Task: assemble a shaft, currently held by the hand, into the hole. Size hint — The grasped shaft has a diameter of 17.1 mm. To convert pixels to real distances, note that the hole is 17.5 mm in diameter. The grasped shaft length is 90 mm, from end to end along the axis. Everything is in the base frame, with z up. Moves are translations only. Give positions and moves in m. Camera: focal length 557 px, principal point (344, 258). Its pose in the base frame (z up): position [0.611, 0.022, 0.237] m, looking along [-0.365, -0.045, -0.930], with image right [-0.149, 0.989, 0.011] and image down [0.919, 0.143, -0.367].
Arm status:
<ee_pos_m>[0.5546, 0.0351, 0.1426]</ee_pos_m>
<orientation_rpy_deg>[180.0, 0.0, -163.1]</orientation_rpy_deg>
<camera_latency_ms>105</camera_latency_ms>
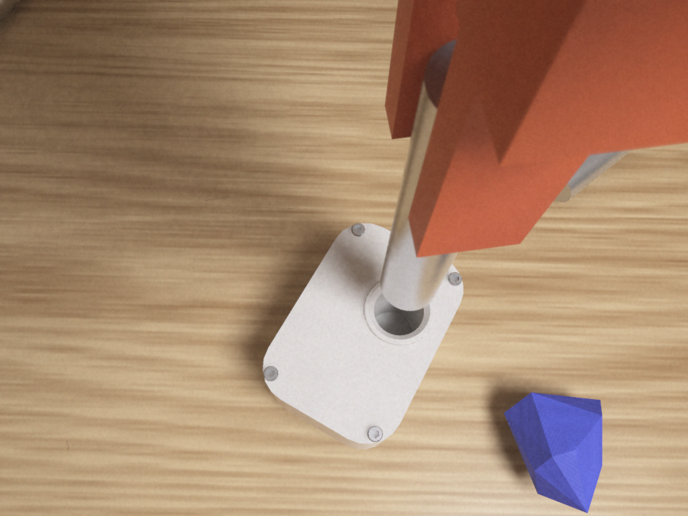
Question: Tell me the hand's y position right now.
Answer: 0.0351

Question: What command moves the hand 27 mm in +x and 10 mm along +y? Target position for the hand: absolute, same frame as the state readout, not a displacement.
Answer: [0.5816, 0.0451, 0.1426]

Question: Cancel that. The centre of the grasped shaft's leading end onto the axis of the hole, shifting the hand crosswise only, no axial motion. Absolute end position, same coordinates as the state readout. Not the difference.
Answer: [0.5546, 0.0352, 0.1426]
